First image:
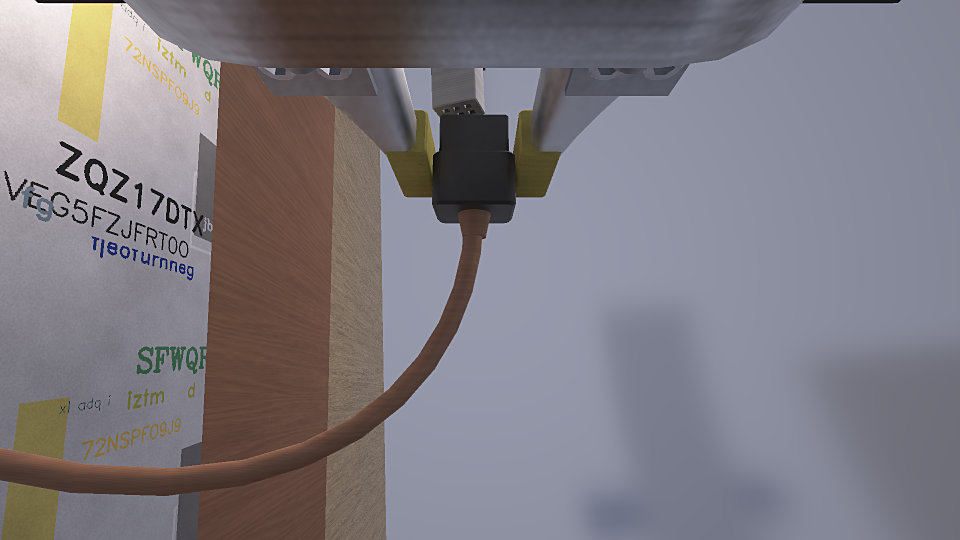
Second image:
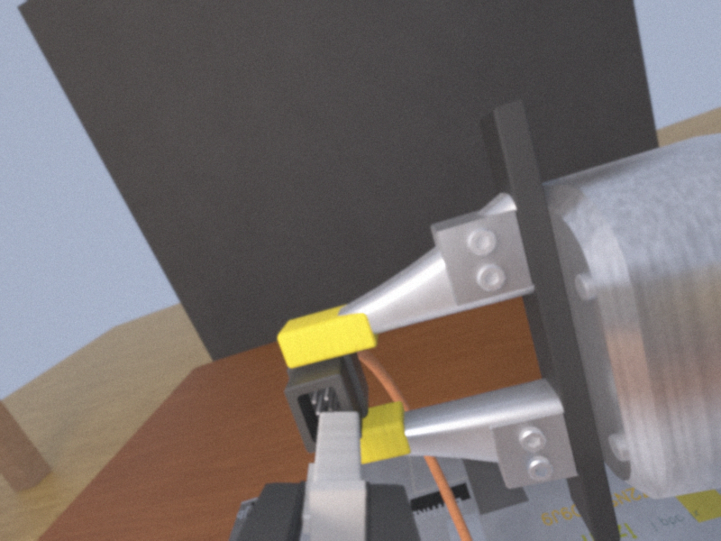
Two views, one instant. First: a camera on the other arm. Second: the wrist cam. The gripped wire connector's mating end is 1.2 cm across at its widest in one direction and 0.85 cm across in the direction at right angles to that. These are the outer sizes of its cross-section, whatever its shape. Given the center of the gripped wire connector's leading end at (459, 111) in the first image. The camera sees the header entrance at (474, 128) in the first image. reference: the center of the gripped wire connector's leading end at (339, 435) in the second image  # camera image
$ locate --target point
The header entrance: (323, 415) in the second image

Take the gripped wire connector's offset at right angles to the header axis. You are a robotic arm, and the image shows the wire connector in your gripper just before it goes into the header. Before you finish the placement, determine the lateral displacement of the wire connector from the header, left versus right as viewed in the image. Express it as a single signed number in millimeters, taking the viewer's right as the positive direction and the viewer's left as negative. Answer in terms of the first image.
-4.1 mm
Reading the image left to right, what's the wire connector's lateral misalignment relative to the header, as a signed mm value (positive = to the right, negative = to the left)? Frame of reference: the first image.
-4.1 mm
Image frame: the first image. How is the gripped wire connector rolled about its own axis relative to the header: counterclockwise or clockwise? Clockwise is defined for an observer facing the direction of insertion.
clockwise
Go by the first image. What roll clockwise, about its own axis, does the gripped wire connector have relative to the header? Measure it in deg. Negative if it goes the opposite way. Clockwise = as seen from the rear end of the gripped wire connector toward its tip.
18
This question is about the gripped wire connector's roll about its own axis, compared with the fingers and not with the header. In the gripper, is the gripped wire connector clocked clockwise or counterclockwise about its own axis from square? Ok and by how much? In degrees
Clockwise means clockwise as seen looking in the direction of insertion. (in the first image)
0 deg
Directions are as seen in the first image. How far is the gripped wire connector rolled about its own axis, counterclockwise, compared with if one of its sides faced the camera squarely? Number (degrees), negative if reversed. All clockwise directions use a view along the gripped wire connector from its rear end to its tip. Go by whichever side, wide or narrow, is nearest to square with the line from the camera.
-20
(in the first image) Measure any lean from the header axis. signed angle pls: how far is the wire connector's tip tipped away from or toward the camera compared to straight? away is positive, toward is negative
+2°
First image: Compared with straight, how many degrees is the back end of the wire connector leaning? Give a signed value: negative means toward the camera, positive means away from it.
-2°
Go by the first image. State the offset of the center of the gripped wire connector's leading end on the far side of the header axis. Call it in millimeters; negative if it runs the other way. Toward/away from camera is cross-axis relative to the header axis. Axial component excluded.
-2.6
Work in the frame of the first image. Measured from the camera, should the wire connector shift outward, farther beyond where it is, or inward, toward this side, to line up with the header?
Outward
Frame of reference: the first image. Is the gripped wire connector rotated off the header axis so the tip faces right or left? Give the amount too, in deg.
3 deg right
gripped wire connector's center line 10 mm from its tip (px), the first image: (457, 76)
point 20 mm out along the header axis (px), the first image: (474, 61)
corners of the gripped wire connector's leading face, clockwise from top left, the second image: (319, 411), (358, 411), (358, 458), (320, 459)
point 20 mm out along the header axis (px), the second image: (311, 477)
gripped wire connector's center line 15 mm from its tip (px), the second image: (338, 486)
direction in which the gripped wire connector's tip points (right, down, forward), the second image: [-0.04, -0.23, 0.97]
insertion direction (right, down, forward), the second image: [0.02, -0.20, 0.98]
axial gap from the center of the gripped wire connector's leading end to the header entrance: 3.1 mm
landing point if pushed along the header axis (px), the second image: (340, 427)
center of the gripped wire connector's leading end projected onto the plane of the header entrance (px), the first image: (458, 122)
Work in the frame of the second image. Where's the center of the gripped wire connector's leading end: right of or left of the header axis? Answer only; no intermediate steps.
right
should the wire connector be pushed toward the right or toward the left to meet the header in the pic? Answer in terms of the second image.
toward the left
